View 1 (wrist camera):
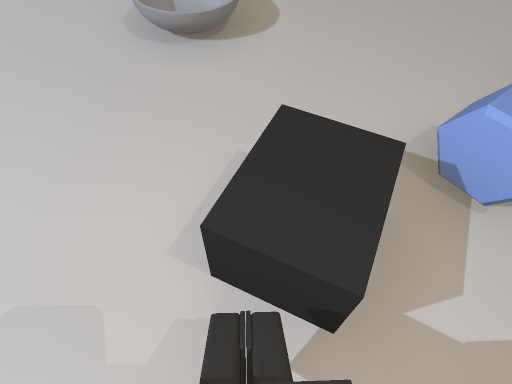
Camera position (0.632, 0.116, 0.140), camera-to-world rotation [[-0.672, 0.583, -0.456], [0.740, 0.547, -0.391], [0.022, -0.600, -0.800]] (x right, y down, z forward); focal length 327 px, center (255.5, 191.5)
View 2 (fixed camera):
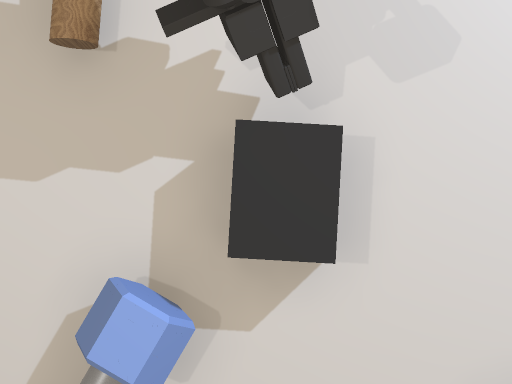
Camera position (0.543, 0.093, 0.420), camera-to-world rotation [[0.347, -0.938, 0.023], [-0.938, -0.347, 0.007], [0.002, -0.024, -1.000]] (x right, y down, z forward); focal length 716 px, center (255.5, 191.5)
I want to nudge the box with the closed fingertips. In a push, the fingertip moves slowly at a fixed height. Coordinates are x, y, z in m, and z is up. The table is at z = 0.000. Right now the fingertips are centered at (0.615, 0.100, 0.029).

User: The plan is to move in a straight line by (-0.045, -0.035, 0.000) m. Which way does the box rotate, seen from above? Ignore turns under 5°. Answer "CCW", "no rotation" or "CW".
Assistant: CW

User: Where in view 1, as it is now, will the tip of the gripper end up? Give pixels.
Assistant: (258, 197)

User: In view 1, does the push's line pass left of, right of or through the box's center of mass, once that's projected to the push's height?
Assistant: Left of it

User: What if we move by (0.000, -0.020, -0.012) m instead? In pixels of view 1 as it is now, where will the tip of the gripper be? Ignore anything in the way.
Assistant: (205, 311)

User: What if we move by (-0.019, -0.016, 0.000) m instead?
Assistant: (249, 269)
